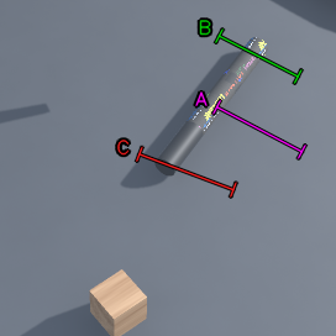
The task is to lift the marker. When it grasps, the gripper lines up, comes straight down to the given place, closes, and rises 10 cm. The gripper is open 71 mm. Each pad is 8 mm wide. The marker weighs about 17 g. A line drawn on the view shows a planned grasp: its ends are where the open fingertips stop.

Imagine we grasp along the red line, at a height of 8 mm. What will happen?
It's held firmly, and lifts cleanly.
